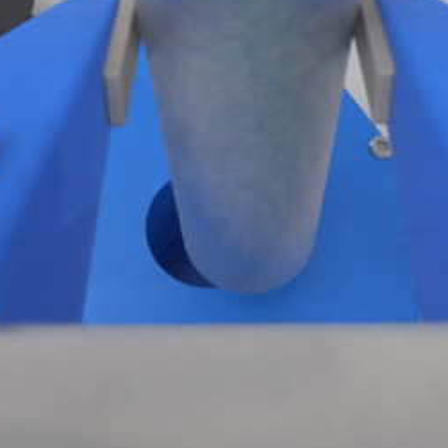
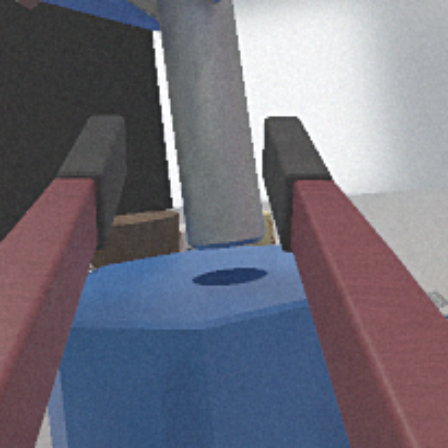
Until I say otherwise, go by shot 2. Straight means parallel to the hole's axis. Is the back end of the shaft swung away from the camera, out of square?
Yes
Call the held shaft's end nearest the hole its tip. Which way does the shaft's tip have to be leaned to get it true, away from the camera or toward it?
Away
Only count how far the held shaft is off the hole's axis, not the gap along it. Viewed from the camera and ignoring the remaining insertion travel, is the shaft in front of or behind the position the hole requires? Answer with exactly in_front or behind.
in_front
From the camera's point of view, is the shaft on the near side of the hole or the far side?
The near side.
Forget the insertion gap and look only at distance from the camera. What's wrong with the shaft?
Too close to the camera.
